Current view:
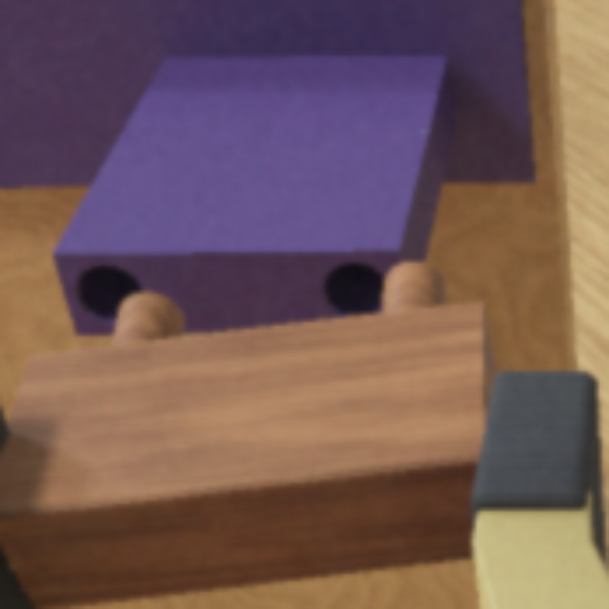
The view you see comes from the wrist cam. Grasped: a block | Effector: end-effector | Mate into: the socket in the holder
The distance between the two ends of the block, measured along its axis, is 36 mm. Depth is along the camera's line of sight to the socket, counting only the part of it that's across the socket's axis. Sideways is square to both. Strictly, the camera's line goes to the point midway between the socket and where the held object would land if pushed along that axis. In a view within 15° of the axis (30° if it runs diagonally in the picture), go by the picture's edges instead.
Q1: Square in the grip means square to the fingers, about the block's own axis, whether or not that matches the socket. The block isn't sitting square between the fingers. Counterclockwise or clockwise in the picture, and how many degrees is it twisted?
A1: Counterclockwise, 4°
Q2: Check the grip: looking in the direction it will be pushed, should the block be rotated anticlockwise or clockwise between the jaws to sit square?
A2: It should be rotated clockwise between the jaws.
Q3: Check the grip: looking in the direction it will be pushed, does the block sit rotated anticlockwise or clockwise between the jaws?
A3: It sits rotated anticlockwise between the jaws.
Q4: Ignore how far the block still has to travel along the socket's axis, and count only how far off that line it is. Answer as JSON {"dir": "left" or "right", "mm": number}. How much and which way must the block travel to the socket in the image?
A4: {"dir": "left", "mm": 5.1}
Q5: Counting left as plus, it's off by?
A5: -5.1 mm
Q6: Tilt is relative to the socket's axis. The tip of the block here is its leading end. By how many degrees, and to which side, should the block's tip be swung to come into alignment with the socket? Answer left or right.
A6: 7 degrees, right
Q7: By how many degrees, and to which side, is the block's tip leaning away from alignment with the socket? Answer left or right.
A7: 7 degrees, left
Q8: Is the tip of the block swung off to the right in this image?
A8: No.
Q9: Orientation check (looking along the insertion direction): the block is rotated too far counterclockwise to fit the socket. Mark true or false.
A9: True
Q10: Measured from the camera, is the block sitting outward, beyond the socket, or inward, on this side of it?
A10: Inward
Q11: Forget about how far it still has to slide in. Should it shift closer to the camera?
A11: No
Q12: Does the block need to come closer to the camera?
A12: No.
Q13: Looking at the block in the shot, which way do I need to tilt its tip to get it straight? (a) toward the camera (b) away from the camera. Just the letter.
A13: b
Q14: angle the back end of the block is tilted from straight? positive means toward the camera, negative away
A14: -3°
